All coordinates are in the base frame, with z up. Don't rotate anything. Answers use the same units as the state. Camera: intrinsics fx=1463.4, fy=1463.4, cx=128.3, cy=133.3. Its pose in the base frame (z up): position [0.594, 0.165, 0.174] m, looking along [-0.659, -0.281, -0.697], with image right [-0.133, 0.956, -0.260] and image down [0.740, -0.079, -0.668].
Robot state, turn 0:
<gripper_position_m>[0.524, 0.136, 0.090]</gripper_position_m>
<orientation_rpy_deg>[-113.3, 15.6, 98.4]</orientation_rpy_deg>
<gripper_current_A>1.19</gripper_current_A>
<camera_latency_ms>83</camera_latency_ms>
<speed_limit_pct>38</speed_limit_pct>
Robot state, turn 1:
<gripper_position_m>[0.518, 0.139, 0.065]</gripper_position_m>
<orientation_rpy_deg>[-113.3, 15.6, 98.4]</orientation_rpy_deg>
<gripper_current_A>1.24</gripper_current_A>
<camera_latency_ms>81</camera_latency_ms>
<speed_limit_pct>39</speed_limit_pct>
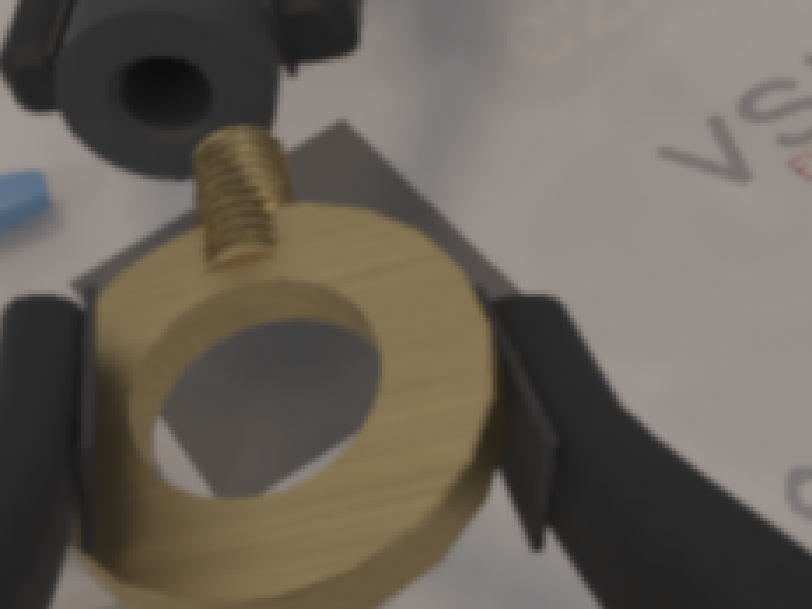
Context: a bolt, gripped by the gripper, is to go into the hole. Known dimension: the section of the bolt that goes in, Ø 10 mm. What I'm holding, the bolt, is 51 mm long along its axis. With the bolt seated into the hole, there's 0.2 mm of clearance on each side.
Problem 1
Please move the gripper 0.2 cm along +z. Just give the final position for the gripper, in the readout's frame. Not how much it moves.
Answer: [0.518, 0.139, 0.067]
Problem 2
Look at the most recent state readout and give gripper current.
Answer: 1.24 A
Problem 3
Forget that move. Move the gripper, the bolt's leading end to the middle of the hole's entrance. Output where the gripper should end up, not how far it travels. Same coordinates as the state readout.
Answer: [0.509, 0.130, 0.066]
